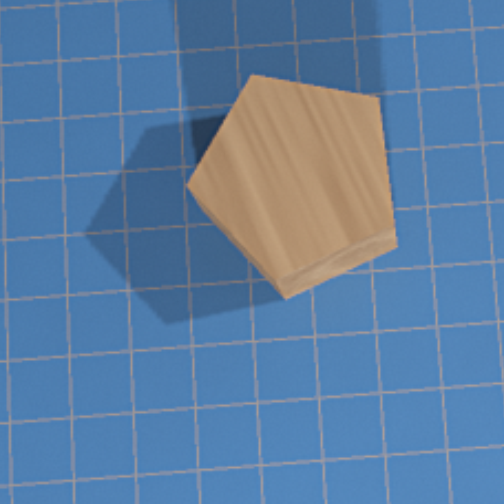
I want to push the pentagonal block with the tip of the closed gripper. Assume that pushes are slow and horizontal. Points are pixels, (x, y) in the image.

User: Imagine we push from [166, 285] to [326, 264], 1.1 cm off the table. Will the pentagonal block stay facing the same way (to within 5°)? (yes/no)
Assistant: no
